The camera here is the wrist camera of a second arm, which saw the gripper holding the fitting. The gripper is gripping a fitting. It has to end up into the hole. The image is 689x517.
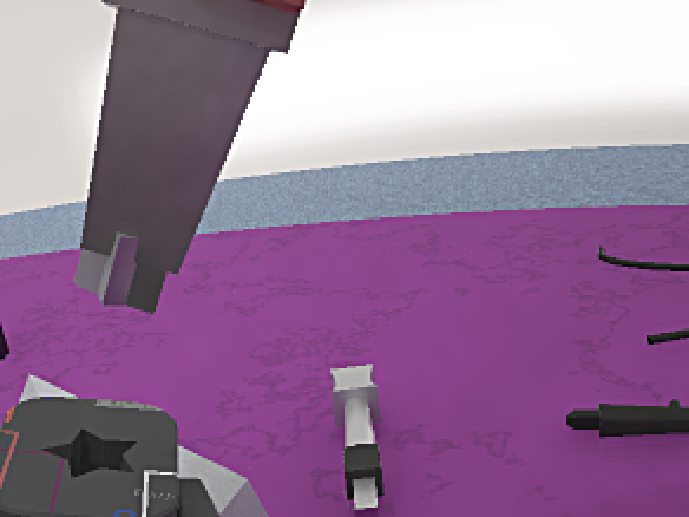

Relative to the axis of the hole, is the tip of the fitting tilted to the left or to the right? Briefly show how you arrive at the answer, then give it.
Tip at [118, 296]
30 mm back along its center line: [185, 56]
If it were straight, that would be at [130, 47]
The difference has a component of 55.4 px to the right
At about 8.93 px/mm, that's 55.4 / 8.93 = 6.2 mm
Its back end leans asin(6.2 / 30) = 12° that way, so its tip points to the left
So: left
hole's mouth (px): [93, 453]
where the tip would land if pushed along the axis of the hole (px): [109, 455]
